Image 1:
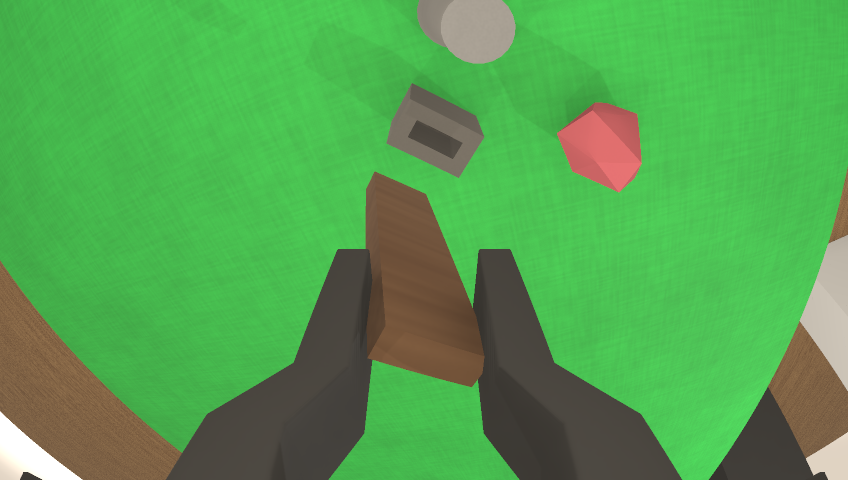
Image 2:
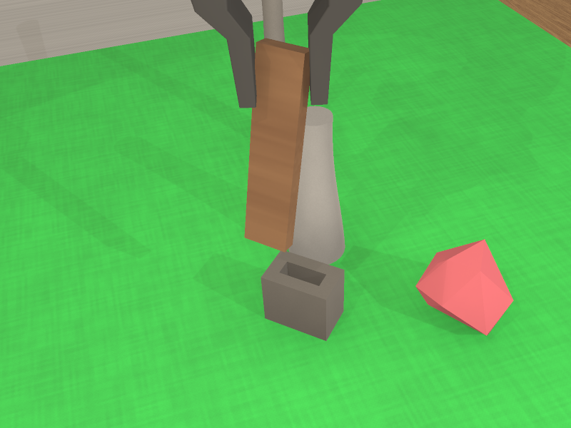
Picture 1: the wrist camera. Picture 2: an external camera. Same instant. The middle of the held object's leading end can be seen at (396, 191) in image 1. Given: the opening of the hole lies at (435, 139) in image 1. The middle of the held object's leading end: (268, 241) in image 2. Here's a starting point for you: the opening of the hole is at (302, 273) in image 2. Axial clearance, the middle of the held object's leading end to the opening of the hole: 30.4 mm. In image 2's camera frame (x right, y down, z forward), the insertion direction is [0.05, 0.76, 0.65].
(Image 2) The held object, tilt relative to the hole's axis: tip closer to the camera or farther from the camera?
closer

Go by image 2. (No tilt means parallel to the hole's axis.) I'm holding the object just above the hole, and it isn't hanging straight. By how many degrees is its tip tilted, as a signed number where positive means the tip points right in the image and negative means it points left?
-8°

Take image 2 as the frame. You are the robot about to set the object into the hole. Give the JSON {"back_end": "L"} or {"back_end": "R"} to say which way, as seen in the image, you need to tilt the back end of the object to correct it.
{"back_end": "L"}

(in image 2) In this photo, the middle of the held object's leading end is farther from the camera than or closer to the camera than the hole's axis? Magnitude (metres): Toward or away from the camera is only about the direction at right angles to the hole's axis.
closer, 0.008 m

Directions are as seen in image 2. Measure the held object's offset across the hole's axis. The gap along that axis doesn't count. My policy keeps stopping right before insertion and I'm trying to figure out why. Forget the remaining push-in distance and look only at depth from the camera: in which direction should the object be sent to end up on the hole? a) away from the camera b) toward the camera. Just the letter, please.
a

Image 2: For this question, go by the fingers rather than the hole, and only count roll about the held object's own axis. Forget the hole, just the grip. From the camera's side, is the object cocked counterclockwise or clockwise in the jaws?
clockwise

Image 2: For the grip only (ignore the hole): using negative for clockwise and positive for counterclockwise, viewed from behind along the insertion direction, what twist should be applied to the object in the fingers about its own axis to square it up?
27°
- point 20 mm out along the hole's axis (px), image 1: (436, 158)
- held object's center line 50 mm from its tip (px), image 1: (409, 255)
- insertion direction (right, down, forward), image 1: [0.00, -0.56, 0.83]
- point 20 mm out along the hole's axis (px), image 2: (301, 243)
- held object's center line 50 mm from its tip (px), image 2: (276, 139)
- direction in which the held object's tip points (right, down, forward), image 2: [-0.08, 0.85, 0.52]
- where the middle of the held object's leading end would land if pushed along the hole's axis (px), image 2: (272, 287)
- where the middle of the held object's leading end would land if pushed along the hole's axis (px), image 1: (400, 158)

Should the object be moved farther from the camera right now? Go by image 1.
No

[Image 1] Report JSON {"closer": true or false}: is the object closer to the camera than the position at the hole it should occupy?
{"closer": false}
